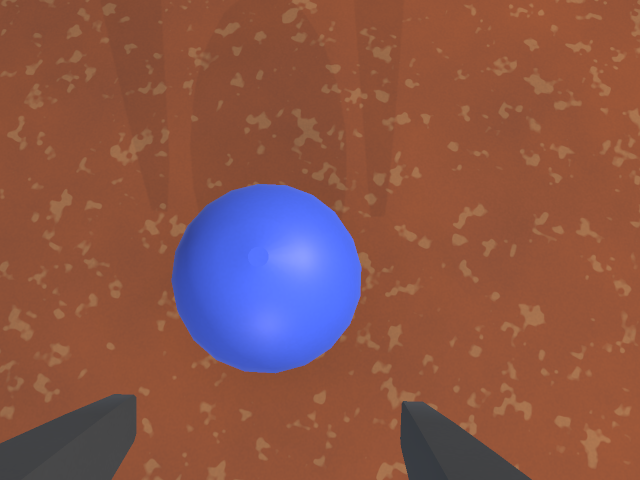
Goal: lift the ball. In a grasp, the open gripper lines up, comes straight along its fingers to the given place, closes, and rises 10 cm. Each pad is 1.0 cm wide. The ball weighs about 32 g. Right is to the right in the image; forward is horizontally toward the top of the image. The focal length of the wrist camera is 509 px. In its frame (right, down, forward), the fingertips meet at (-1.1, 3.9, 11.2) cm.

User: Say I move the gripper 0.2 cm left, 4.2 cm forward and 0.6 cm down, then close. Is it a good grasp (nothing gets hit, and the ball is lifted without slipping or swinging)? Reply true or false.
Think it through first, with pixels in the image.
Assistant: Open fingertips: (150, 237) and (381, 242)
Their height above the table: 2.7 cm
Way in: clear.
The fingers overlap it by 2.3 cm from their tips.
Width at the pads: 4.5 cm
Once gripped, the pads press on it about 15° from head-on.
Weight: about 32 g
Center of mass: (268, 277)
The pads can hold that.
Answer: true
